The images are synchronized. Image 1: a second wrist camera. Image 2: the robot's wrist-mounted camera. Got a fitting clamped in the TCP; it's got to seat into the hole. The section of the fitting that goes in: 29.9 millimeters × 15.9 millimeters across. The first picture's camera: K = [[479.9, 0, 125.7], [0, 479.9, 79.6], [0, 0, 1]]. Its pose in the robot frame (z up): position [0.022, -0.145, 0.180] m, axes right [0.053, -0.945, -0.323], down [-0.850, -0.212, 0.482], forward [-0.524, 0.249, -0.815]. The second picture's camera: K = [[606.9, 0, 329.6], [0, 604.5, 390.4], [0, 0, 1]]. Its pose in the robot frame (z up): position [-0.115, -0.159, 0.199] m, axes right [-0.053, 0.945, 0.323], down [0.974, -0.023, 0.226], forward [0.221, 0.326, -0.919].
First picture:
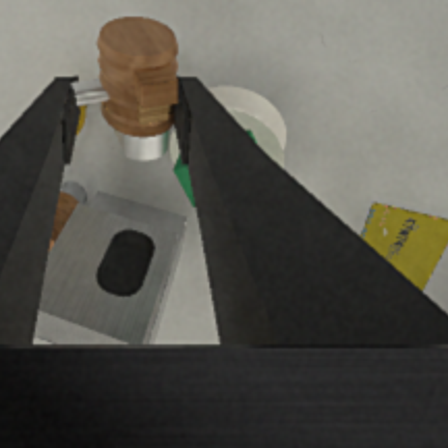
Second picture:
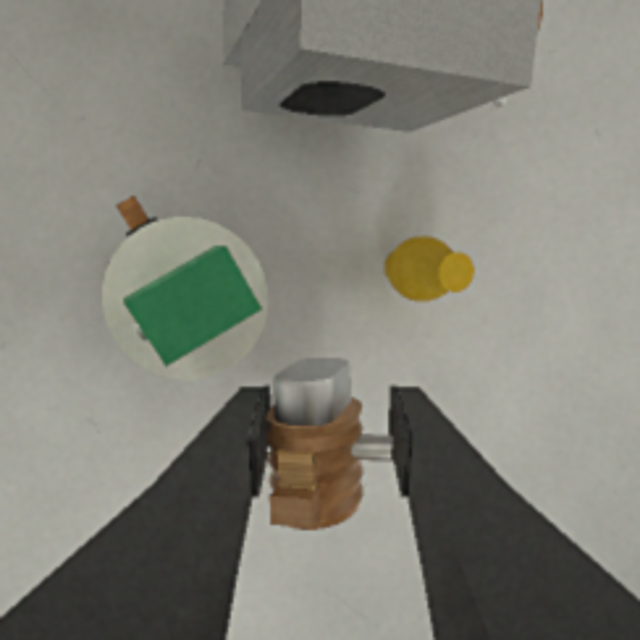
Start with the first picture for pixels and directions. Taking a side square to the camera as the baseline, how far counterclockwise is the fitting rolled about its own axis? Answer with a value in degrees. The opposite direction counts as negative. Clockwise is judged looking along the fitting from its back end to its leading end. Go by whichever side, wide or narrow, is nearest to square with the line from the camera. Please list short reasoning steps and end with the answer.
Across its leading end, its midline runs from (118, 139) to (158, 131)
Square to the camera, that would run from (117, 135) to (159, 135)
So it's rolled about 16° counterclockwise
Answer: 16

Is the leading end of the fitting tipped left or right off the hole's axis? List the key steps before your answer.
Leading end at (138, 135)
30 mm back along its center line: (137, 60)
If it were straight, that would be at (144, 62)
The difference has a component of 7.5 px left
At about 3.08 px/mm, that's 7.5 / 3.08 = 2.4 mm
Its back end leans asin(2.4 / 30) = 5° that way, so its leading end points right
Answer: right

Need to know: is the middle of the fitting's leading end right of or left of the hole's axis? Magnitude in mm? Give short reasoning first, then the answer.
Leading end at (138, 135), hole at (126, 260)
Gap along the axis ≈ 65.4 mm
Pushed straight in, it lands at (128, 256)
Its miss has a component of 1.5 px right
Scale that way ≈ 2.35 px/mm
Offset = 1.5 / 2.35 = 0.6 mm
Answer: right, 0.6 mm

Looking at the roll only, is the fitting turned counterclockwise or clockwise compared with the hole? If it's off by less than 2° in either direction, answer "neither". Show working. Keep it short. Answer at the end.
Across its leading end, its midline runs from (118, 139) to (158, 131)
Matched to the hole, that would run from (118, 131) to (159, 139)
So it's rolled about 34° counterclockwise
Answer: counterclockwise

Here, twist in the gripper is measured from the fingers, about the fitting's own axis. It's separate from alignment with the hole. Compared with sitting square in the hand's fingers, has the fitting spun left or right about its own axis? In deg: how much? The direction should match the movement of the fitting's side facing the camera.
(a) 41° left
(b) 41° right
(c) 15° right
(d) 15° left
c
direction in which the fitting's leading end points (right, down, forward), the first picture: [0.03, 0.87, 0.50]
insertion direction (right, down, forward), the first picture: [-0.05, 0.85, 0.52]
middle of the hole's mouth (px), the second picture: (329, 100)
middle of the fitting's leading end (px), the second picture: (313, 368)
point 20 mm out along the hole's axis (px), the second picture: (325, 188)
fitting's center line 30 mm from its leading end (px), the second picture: (316, 473)
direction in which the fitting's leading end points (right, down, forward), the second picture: [-0.03, -0.97, -0.25]
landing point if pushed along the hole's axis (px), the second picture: (326, 103)
